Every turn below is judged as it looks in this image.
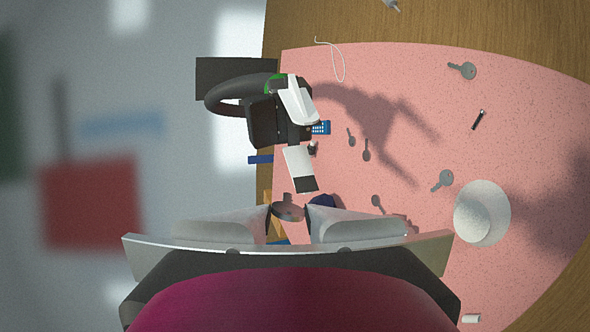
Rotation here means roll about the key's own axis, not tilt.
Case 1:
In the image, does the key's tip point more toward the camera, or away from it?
Away
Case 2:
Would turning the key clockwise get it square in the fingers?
No
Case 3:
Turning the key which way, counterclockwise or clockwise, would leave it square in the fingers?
Counterclockwise
